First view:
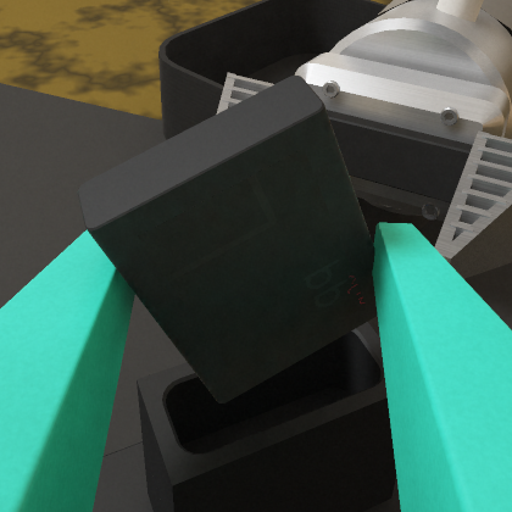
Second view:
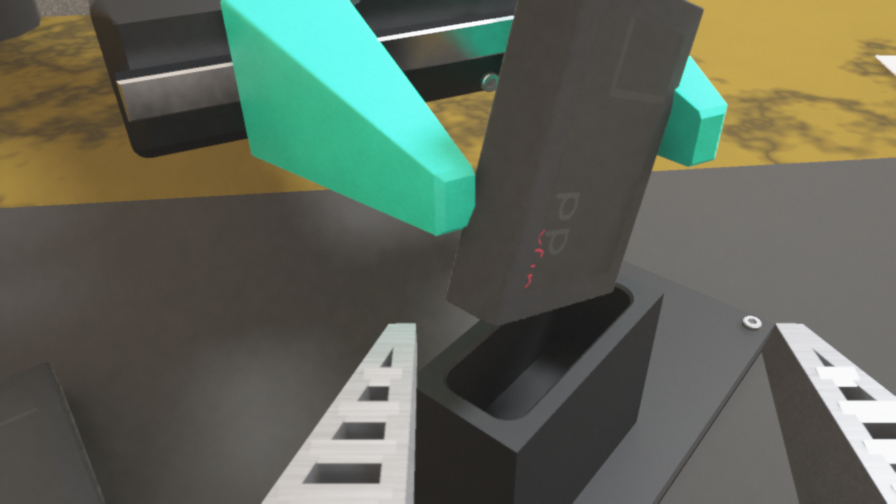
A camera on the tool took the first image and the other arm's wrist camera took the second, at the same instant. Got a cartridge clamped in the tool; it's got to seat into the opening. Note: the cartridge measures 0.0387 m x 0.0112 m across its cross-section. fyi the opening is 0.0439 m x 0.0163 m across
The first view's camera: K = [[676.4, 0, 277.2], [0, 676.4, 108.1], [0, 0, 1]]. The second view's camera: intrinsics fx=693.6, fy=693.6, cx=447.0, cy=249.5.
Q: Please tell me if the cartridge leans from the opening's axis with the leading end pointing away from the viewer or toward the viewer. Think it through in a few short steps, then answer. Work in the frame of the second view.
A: If it were straight, the cartridge would be seen about 51° from end-on
It's seen about 70° from end-on
Its top leans 70 - 51 = 19° away from the viewer, so its leading end points toward the viewer
=> toward
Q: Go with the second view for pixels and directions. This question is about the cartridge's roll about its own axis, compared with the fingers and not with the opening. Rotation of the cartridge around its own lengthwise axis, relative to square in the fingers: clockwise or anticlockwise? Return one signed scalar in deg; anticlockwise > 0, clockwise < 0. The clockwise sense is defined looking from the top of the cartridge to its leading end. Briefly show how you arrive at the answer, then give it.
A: Across its leading end, its midline runs from (511,282) to (562,308)
Square in the fingers, that would run from (520,281) to (553,309)
So it's rolled about 23° anticlockwise
=> 23
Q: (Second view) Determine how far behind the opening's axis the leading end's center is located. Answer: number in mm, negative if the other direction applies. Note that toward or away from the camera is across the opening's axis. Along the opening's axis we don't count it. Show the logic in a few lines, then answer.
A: The second view: leading end at (536,294), opening at (544,333)
The first view: leading end at (298,333), opening at (276,382)
Let g be the gap along the axis, d the offset away from the second view's camera, and s the offset to the right in the second view
s ≈ -2.1 mm
In the second view it looks 6.6 mm out along the axis: 0.74 g + 0.67 d + 0.01 s = 6.6
In the first view it looks 9.2 mm out along the axis: 0.62 g - 0.67 d + 0.41 s = 9.2
Solving: g = 12.3 mm, d = -3.7 mm
=> -3.7
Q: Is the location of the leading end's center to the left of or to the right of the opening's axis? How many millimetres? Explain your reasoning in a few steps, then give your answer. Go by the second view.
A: Leading end at (536,294), opening at (544,333)
Gap along the axis ≈ 12.4 mm
Pushed straight in, it lands at (532,346)
Its miss has a component of 11.2 px to the left
Scale that way ≈ 5.36 px/mm
Offset = 11.2 / 5.36 = 2.1 mm
=> 2.1 mm left
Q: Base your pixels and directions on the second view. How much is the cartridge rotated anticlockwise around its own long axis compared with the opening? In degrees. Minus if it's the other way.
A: -4
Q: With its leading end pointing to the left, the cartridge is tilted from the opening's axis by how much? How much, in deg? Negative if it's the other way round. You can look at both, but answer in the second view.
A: 11
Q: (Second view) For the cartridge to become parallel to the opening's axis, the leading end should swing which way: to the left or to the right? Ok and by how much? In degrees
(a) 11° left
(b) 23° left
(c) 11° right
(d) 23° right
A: c
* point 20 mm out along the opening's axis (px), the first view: (280,312)
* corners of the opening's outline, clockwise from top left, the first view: (160,387), (349,321), (389,377), (186,458)
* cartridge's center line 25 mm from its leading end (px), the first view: (257,257)
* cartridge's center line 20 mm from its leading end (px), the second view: (567,186)
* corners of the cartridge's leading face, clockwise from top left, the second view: (440,298), (567,269), (615,292), (493,328)
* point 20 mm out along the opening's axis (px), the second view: (552,248)
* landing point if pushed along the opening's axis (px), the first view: (294,375)
